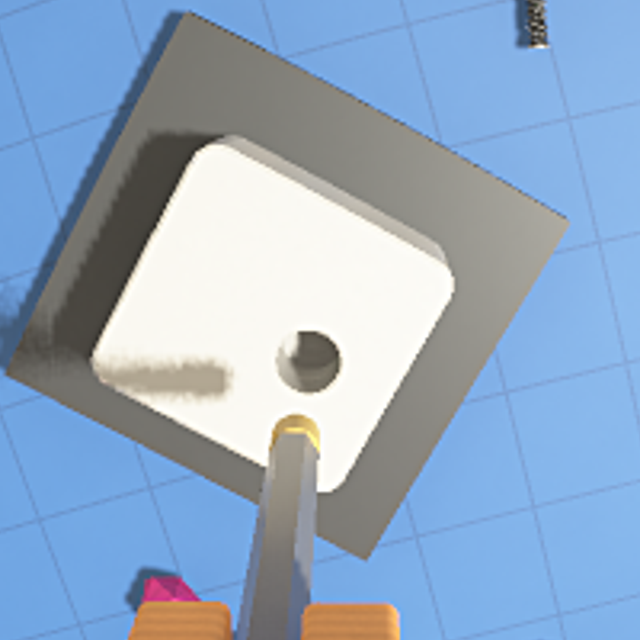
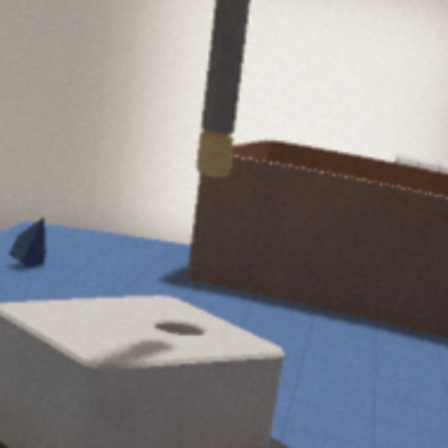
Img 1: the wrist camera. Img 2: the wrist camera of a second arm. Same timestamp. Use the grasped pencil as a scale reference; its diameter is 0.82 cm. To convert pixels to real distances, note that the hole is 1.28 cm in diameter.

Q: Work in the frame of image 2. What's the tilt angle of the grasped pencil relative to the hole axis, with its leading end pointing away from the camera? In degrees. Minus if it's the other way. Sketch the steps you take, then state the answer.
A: If it were straight, the grasped pencil would be seen about 84° from end-on
It's seen about 84° from end-on
Its tail end leans 84 - 84 = 0°
Final answer: 0

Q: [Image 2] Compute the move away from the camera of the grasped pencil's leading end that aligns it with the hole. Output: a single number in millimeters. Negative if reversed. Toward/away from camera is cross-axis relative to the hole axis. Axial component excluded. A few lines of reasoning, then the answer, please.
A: Image 2: leading end at (212, 175), hole at (179, 327)
Image 1: leading end at (296, 435), hole at (307, 362)
Let g be the gap along the axis, d the offset away from image 2's camera, and s the offset to the right in image 2
s ≈ 3.2 mm
In image 2 it looks 37.5 mm out along the axis: 0.97 g + 0.26 d = 37.5
In image 1 it looks 0.4 mm across the axis (right is positive): 0.82 d + 0.57 s = 0.4
Solving: g = 39.1 mm, d = -1.7 mm
Final answer: 1.7

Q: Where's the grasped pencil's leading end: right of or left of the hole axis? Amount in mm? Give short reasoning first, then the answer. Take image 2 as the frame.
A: Leading end at (212, 175), hole at (179, 327)
Gap along the axis ≈ 39.3 mm
Pushed straight in, it lands at (192, 331)
Its miss has a component of 13.1 px right
Scale that way ≈ 4.04 px/mm
Offset = 13.1 / 4.04 = 3.2 mm
Final answer: 3.2 mm right

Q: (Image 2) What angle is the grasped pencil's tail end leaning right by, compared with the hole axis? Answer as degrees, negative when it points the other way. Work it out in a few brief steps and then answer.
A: Leading end at (212, 175)
30 mm back along its center line: (226, 51)
If it were straight, that would be at (226, 51)
The difference has a component of 0.9 px right
At about 4.33 px/mm, that's 0.9 / 4.33 = 0.2 mm
Its tail end leans asin(0.2 / 30) = 0° that way
Final answer: 0
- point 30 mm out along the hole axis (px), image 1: (300, 400)
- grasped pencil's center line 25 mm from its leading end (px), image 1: (290, 480)
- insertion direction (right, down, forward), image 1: [0.02, -0.43, 0.90]
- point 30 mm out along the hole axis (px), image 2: (194, 209)
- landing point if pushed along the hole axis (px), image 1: (306, 381)

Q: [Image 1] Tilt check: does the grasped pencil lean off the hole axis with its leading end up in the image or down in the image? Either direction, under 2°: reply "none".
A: none
